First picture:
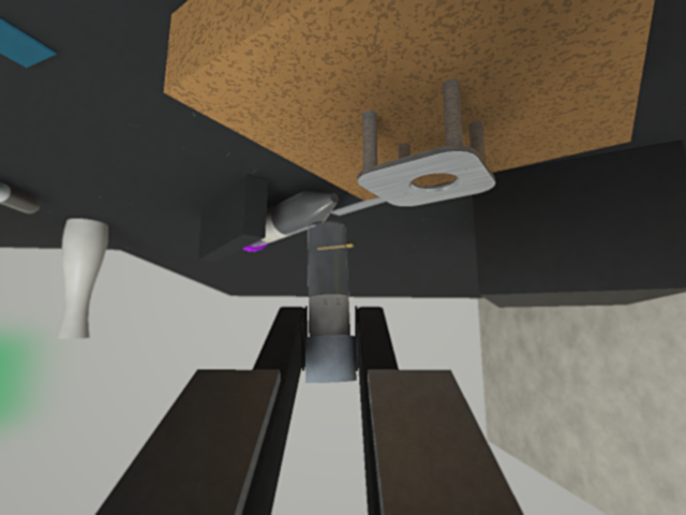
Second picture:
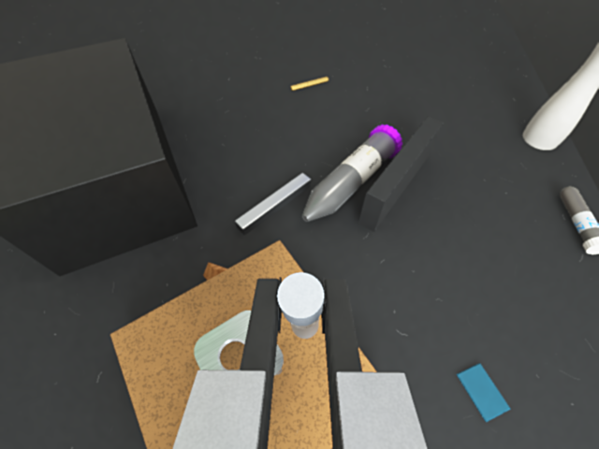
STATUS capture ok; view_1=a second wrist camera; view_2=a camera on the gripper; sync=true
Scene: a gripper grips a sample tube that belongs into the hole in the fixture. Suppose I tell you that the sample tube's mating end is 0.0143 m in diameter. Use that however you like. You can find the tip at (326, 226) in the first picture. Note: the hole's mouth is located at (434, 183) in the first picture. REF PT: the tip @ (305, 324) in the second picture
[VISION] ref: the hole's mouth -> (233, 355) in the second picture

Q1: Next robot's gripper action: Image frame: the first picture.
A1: Swing the sample tube's tail end 3.0° to the left and 5.4° away from the viewer, pivoting on its tip. Move the sample tube 38.9 mm to the right and 9.3 mm toward the viewer. Then slide it straight in.
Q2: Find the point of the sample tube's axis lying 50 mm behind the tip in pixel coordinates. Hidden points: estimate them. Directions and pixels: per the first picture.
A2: (330, 365)
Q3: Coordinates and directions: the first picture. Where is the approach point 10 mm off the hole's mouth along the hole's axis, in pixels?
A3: (435, 210)
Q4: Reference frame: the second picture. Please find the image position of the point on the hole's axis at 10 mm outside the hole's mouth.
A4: (230, 350)
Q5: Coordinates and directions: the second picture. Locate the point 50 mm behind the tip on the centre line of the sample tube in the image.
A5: (301, 298)
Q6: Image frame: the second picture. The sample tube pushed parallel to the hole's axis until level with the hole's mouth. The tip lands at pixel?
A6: (304, 331)
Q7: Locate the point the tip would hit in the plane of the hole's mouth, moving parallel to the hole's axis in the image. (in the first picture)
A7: (326, 196)
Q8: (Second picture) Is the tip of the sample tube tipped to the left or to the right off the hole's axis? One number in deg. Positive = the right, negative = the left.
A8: 2.5
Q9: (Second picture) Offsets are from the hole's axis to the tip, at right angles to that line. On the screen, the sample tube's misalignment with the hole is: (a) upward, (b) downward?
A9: (a) upward
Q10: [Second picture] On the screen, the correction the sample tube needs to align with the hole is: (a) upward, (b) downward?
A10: (b) downward
